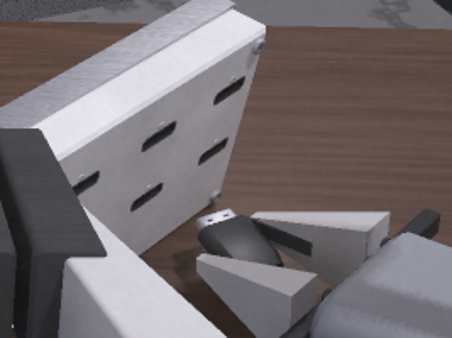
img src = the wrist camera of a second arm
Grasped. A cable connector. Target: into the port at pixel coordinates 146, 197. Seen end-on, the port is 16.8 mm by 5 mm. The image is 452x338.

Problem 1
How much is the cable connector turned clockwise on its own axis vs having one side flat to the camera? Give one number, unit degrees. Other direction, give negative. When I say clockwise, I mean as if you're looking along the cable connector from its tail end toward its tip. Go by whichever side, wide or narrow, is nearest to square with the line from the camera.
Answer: 34.8
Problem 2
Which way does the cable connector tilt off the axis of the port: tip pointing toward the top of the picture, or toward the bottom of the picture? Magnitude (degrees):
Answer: 13.6° up
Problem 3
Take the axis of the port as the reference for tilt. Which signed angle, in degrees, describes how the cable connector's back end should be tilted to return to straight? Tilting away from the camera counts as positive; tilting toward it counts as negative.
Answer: +13.4°
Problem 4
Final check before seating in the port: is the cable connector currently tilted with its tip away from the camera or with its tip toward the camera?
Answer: It is tilted with its tip 13.4° away from the camera.
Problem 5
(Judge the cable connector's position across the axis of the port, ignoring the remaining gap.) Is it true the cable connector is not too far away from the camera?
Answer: No
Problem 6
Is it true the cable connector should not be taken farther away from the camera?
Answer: Yes
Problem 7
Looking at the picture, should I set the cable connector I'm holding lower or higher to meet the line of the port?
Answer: lower
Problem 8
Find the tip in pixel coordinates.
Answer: (212, 216)
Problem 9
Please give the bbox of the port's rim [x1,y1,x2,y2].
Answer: [130, 182, 162, 212]
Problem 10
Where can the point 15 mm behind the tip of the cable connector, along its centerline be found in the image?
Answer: (234, 242)
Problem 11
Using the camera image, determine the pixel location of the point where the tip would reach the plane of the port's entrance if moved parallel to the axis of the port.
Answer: (183, 196)
